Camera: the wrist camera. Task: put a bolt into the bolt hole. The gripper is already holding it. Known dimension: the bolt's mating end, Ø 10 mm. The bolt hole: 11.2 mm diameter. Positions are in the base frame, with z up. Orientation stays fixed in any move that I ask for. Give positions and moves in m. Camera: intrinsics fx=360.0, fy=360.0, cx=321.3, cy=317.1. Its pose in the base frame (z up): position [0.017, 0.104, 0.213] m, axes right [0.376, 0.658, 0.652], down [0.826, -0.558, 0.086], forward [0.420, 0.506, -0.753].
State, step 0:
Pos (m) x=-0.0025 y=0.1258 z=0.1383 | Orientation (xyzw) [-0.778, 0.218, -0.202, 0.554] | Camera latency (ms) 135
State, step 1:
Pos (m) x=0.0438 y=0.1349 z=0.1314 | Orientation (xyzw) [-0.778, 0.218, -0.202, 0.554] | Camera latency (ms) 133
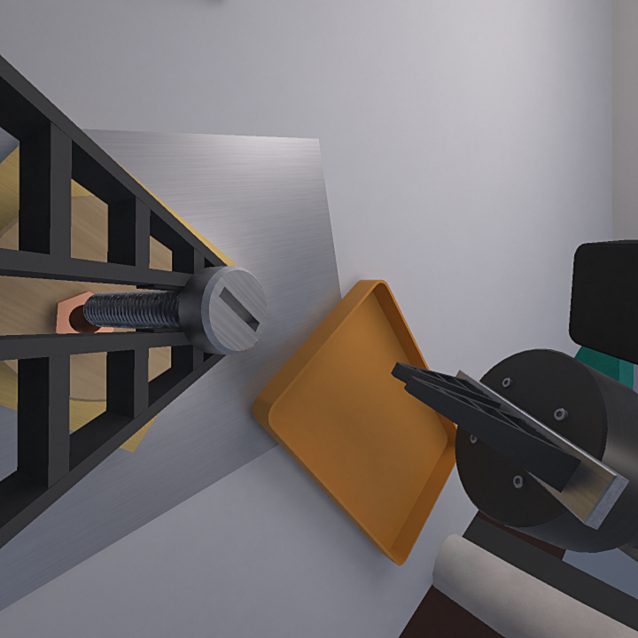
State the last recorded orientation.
[-0.778, 0.218, -0.202, 0.554]
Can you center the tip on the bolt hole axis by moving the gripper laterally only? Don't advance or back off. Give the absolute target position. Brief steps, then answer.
Now at x=0.0438 y=0.1349 z=0.1314
Move by x=0.0061 y=-0.0019 z=0.0000
x: 0.0438 + 0.0061 = 0.0499
y: 0.1349 - 0.0019 = 0.1330
z: 0.1314 + 0.0000 = 0.1314
Answer: x=0.0499 y=0.1330 z=0.1314
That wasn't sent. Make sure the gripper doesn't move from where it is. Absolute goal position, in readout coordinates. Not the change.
x=0.0438 y=0.1349 z=0.1314
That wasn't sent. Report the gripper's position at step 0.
x=-0.0025 y=0.1258 z=0.1383
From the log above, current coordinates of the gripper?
x=0.0438 y=0.1349 z=0.1314
